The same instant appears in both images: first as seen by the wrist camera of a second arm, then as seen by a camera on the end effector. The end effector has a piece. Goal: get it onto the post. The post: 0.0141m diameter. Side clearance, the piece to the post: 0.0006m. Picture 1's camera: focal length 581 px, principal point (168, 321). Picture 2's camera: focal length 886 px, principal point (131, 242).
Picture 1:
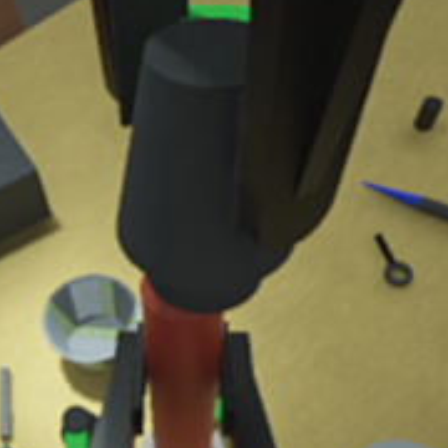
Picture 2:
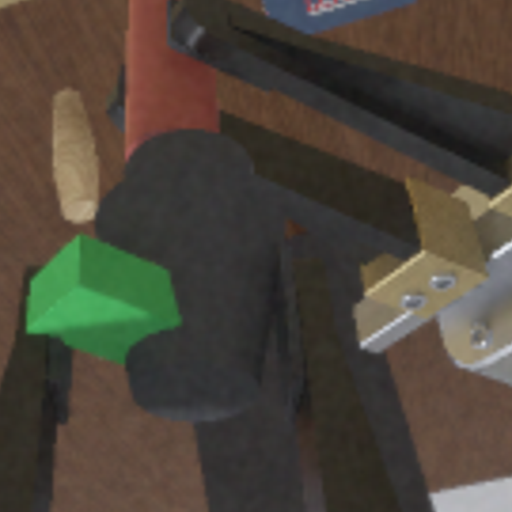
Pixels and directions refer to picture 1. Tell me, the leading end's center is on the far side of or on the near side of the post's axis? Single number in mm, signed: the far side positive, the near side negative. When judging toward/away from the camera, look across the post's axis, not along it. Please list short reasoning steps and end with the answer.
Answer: Picture 1: leading end at (204, 269), post at (183, 278)
Picture 2: leading end at (188, 173), post at (172, 171)
Let g be the gap along the axis, d the offset away from picture 1's camera, and s the offset to the right in picture 1
s ≈ 3.2 mm
In picture 1 it looks 1.3 mm out along the axis: 0.67 g + 0.74 d - 0.02 s = 1.3
In picture 2 it looks 0.3 mm out along the axis: 0.74 g - 0.37 d - 0.56 s = 0.3
Solving: g = 2.6 mm, d = -0.5 mm
Answer: -0.5

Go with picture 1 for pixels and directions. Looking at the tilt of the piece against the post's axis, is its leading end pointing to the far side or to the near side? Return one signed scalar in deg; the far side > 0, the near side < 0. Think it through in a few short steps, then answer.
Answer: Leading end at (204, 269)
30 mm back along its center line: (212, 87)
If it were straight, that would be at (212, 87)
The difference has a component of 0.0 px to the far side
At about 4.79 px/mm, that's 0.0 / 4.79 = 0.0 mm
Its back end leans asin(0.0 / 30) = 0° that way
Answer: 0
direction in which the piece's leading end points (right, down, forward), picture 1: [0.02, 0.62, 0.79]
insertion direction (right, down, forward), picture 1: [0.02, 0.62, 0.79]
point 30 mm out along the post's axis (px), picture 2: (175, 351)
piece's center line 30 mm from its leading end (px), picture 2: (194, 359)
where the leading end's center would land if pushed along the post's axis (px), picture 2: (187, 159)
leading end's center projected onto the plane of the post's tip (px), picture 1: (203, 280)
